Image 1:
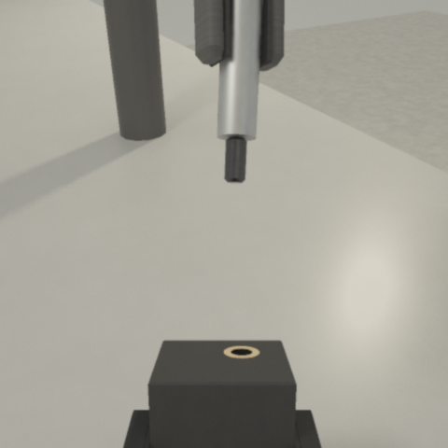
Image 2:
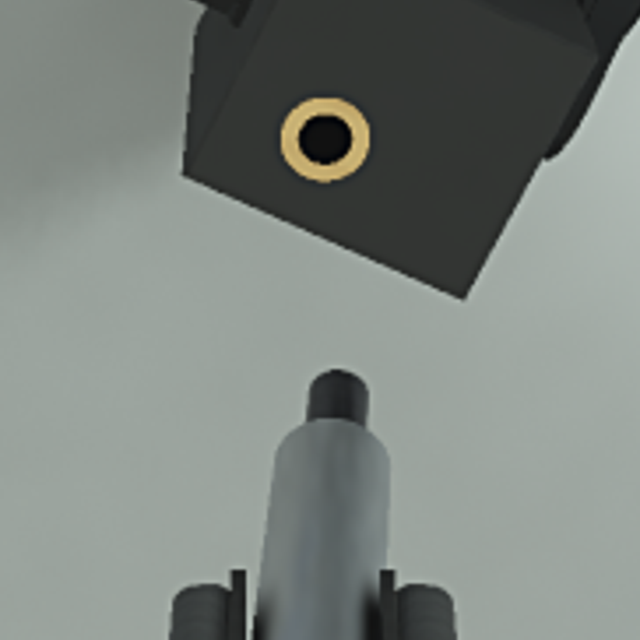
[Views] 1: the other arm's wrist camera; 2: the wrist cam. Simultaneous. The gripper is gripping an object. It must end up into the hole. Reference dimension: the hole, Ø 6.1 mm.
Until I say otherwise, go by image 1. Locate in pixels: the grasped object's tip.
(234, 182)
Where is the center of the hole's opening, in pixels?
(241, 352)
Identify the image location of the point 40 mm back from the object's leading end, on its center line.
(241, 12)
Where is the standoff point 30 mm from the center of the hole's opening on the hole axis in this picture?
(242, 242)
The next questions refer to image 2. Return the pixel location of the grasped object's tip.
(339, 390)
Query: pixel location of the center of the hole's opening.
(325, 139)
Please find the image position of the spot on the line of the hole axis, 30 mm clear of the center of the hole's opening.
(334, 265)
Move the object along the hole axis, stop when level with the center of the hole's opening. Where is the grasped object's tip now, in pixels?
(324, 180)
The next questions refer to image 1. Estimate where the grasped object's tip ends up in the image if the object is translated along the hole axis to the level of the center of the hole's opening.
(233, 346)
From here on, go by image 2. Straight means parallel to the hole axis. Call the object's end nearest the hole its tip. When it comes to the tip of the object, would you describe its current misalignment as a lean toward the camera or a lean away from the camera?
Toward
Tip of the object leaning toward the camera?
Yes
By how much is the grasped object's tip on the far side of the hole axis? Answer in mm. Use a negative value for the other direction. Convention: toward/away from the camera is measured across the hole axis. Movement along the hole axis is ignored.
5
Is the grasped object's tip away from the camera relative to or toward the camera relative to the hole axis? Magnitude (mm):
away, 5 mm
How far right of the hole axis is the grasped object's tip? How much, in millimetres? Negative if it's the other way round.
0
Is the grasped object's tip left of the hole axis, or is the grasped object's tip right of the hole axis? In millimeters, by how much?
0 mm
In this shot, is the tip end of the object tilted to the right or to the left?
It's tilted to the right.
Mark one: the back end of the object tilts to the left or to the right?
left
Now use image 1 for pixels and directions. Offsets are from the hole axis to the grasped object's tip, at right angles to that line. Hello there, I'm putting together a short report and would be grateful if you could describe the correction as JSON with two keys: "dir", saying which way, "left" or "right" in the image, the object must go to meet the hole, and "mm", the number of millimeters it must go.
{"dir": "right", "mm": 2}
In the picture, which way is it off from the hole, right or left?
left
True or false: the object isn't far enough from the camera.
False
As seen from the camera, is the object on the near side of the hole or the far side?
far
